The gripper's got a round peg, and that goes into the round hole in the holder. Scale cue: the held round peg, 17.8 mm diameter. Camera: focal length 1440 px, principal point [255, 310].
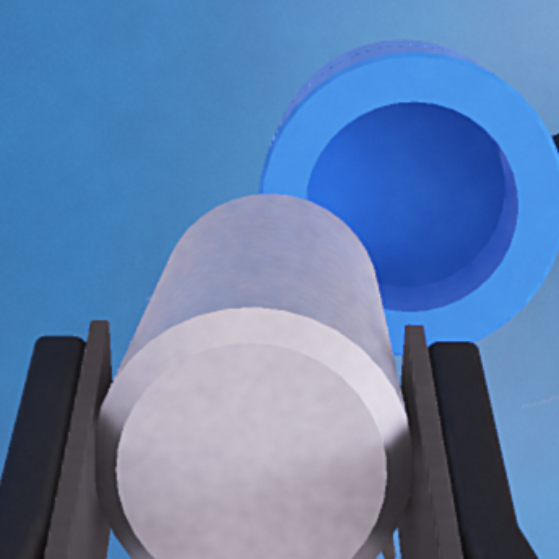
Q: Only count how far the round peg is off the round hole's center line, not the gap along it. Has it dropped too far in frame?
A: Yes

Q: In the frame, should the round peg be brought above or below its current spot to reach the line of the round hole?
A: Above

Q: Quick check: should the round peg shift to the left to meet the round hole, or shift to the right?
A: It should shift to the right.

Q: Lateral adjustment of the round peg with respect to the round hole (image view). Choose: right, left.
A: Right

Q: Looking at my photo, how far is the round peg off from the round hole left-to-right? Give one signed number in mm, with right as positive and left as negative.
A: -12 mm
